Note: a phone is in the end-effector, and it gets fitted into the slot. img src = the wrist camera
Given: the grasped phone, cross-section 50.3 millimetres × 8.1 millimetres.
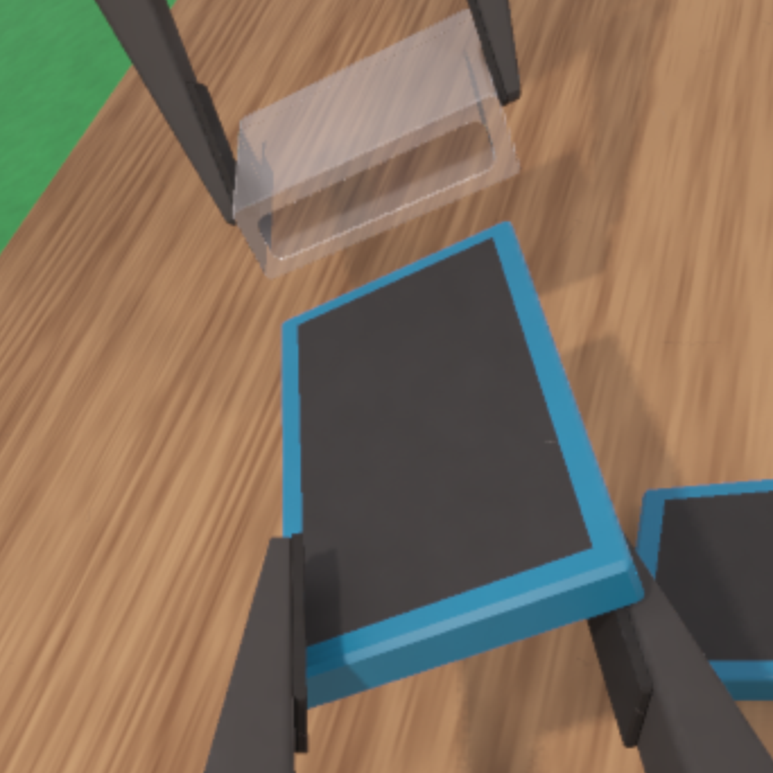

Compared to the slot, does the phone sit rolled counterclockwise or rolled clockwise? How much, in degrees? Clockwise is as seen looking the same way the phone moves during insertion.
1° counterclockwise
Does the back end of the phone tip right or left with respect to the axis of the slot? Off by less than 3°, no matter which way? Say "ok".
ok
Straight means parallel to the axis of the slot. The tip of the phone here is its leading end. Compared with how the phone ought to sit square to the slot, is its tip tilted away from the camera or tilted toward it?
Away from the camera
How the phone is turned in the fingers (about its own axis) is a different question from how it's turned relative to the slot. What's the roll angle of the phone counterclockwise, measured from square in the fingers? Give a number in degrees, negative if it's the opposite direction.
25
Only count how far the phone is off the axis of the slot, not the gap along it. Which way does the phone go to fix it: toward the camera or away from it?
Toward the camera, 5 mm.
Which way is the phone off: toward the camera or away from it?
Away from the camera, 5 mm.
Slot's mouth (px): (373, 193)
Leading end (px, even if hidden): (397, 287)
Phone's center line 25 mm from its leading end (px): (408, 349)
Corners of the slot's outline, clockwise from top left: (254, 220), (482, 117), (499, 165), (276, 262)
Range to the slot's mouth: 26.1 cm
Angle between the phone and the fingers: 0°
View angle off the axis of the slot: 28°
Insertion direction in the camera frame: [0.02, -0.74, 0.67]
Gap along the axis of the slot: 31 mm
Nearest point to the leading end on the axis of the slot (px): (381, 268)
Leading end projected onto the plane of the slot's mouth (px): (389, 212)
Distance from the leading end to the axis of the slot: 6 mm
